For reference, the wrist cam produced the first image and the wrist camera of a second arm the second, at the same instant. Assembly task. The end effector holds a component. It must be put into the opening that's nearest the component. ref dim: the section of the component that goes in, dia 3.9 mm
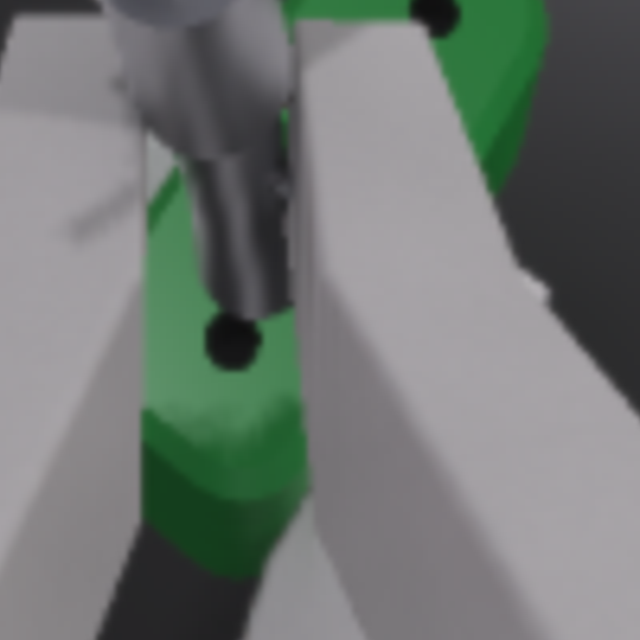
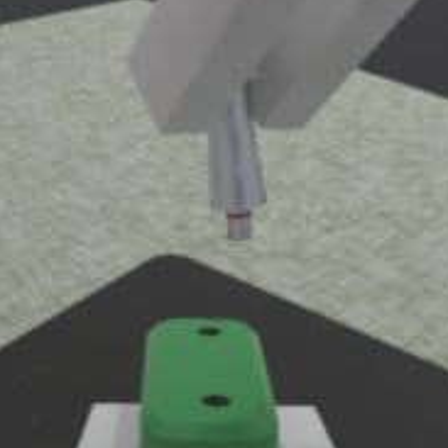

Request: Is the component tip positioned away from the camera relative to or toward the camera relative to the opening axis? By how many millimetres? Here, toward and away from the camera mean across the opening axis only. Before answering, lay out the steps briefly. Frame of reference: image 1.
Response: Image 1: leading end at (264, 275), opening at (232, 339)
Image 2: leading end at (241, 237), opening at (216, 400)
Let g be the gap along the axis, d the offset away from image 1's camera, and s the offset to the right in image 1
s ≈ 2.2 mm
In image 1 it looks 3.9 mm out along the axis: 0.27 g + 0.96 d - 0.02 s = 3.9
In image 2 it looks 22.3 mm out along the axis: 0.92 g + 0.31 d + 0.22 s = 22.3
Solving: g = 24.7 mm, d = -2.8 mm
So: toward, 2.8 mm
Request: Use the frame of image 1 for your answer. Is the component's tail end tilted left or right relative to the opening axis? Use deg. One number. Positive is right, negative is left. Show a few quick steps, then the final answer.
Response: Leading end at (264, 275)
30 mm back along its center line: (217, 96)
If it were straight, that would be at (272, 112)
The difference has a component of 56.3 px left
At about 16.37 px/mm, that's 56.3 / 16.37 = 3.4 mm
Its tail end leans asin(3.4 / 30) = 7° that way, so its leading end points right
So: -7
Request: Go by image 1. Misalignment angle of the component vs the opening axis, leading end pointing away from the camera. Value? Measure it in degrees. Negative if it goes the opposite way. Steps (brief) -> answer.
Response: Leading end at (264, 275)
30 mm back along its center line: (217, 96)
If it were straight, that would be at (272, 112)
The difference has a component of 13.1 px away from the camera
At about 17.33 px/mm, that's 13.1 / 17.33 = 0.8 mm
Its tail end leans asin(0.8 / 30) = 2° that way, so its leading end points toward the camera
So: -2
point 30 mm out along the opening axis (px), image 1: (236, 202)
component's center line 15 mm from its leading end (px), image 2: (231, 136)
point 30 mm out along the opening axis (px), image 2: (219, 198)
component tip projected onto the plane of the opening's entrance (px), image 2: (238, 404)
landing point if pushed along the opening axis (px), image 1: (258, 382)
